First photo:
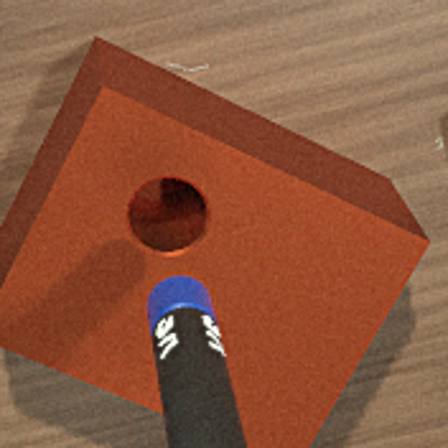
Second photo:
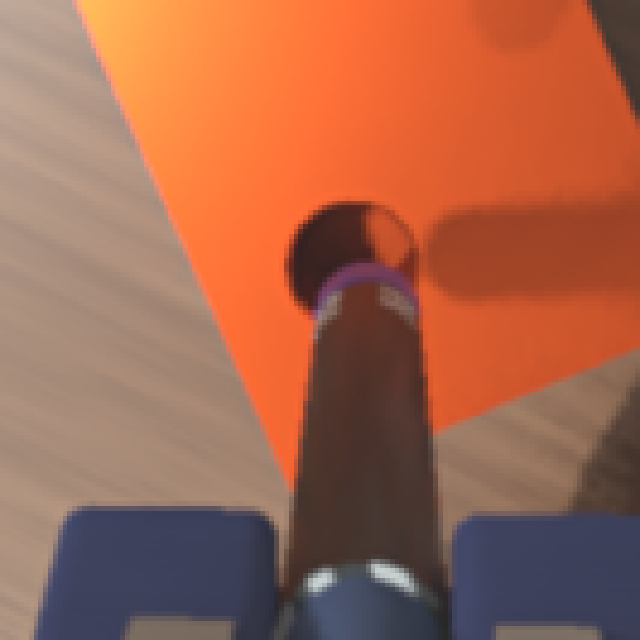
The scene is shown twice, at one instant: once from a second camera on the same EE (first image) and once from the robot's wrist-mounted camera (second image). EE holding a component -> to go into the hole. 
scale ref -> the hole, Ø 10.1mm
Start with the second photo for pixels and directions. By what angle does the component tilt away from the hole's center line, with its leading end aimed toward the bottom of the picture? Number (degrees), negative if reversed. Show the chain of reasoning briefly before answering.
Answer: Leading end at (368, 311)
50 mm back along its center line: (365, 482)
If it were straight, that would be at (346, 512)
The difference has a component of 29.8 px toward the top of the picture
At about 19.06 px/mm, that's 29.8 / 19.06 = 1.6 mm
Its rear end leans asin(1.6 / 50) = 2° that way, so its leading end points toward the bottom of the picture
Final answer: 2
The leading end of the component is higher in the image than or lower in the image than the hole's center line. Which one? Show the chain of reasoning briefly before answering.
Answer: Leading end at (368, 311), hole at (352, 266)
Gap along the axis ≈ 22.8 mm
Pushed straight in, it lands at (374, 252)
Its miss has a component of 14.3 px toward the top of the picture
Scale that way ≈ 12.32 px/mm
Offset = 14.3 / 12.32 = 1.2 mm
Final answer: higher
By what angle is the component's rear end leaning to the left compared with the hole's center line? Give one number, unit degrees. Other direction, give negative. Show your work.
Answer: Leading end at (368, 311)
50 mm back along its center line: (365, 482)
If it were straight, that would be at (346, 512)
The difference has a component of 19.8 px to the right
At about 19.37 px/mm, that's 19.8 / 19.37 = 1.0 mm
Its rear end leans asin(1.0 / 50) = 1° that way, so its leading end points to the left
Final answer: -1
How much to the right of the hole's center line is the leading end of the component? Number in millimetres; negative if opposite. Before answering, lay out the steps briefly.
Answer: Leading end at (368, 311), hole at (352, 266)
Gap along the axis ≈ 22.8 mm
Pushed straight in, it lands at (374, 252)
Its miss has a component of 22.1 px to the right
Scale that way ≈ 12.48 px/mm
Offset = 22.1 / 12.48 = 1.8 mm
Final answer: 1.8
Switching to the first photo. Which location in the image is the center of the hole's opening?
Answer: (168, 216)
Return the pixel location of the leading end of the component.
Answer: (178, 301)
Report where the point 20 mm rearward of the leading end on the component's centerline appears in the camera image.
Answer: (195, 385)
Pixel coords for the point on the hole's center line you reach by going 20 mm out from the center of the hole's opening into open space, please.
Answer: (181, 275)
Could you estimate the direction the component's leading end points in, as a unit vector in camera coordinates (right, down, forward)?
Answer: [-0.13, -0.41, 0.90]
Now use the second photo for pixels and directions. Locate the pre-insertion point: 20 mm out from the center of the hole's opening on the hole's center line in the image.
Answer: (344, 319)
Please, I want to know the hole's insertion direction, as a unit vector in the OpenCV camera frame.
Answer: [0.03, -0.03, 1.00]
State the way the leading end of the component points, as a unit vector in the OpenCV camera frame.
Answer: [0.01, 0.00, 1.00]
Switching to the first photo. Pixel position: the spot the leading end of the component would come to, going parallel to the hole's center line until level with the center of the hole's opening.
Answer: (163, 231)
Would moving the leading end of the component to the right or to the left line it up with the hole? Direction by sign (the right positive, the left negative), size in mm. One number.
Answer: 1.0
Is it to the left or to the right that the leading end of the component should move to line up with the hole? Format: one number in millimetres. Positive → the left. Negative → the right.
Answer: -1.0
